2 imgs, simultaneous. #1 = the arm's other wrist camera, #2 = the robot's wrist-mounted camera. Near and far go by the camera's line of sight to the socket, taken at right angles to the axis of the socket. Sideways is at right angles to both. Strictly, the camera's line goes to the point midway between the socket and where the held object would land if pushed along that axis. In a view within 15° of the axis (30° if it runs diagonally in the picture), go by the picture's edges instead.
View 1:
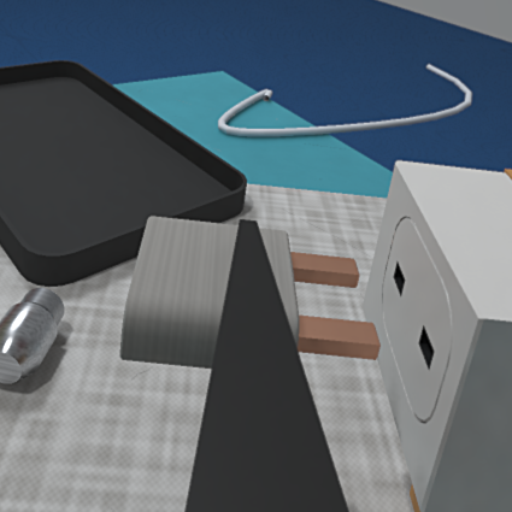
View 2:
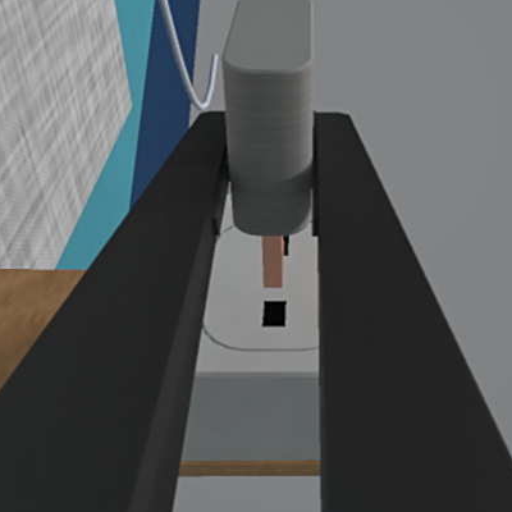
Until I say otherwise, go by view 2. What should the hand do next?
It's lined up and straight, so push it straight in.
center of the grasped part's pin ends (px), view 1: (365, 304)
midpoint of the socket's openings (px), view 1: (411, 310)
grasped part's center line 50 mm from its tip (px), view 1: (153, 282)
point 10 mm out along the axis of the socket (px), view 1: (369, 305)
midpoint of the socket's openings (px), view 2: (276, 277)
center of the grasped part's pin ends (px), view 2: (276, 243)
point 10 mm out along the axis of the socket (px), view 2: (276, 246)
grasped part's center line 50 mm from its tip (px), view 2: (272, 46)
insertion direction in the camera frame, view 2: [-0.03, 0.85, 0.52]
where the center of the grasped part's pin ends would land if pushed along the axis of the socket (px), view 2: (276, 276)
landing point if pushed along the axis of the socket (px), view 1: (411, 309)
